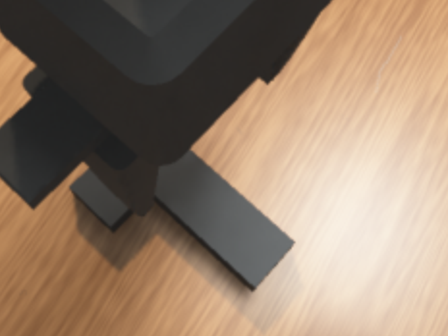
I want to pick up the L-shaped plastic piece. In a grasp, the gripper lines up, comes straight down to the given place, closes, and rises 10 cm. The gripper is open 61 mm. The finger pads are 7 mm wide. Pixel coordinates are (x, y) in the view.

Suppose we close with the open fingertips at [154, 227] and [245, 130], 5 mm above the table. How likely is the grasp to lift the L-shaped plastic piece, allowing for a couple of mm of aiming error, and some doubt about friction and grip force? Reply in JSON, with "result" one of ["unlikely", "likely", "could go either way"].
{"result": "likely"}
